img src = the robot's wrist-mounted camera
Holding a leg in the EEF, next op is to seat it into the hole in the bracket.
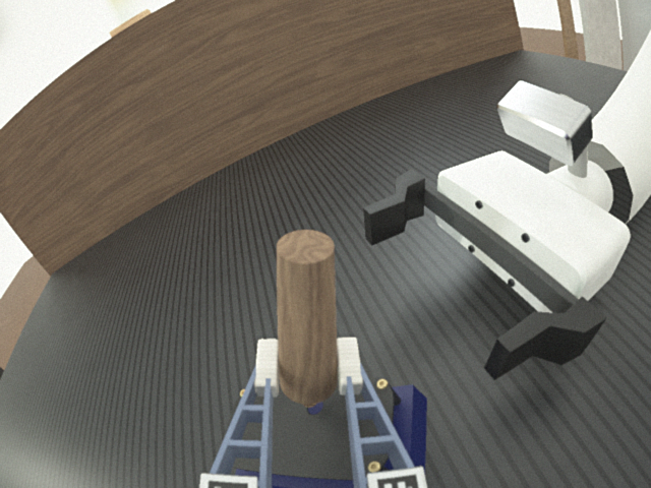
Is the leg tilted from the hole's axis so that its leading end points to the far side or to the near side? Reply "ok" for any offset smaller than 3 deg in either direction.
far side
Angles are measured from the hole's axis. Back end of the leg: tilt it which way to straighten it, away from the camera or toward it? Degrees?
Away from the camera, 21°
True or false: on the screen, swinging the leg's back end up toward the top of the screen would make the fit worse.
True
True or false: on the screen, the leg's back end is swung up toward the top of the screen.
True
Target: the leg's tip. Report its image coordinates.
(309, 400)
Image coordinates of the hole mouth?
(314, 405)
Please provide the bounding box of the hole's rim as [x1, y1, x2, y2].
[306, 397, 322, 413]
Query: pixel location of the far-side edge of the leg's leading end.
(304, 395)
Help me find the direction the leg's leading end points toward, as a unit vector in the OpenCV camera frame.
[-0.02, 0.81, 0.59]
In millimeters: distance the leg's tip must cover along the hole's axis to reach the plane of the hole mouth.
5.4 mm
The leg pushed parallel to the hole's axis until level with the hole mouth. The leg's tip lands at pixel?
(314, 405)
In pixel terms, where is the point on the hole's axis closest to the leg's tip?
(308, 401)
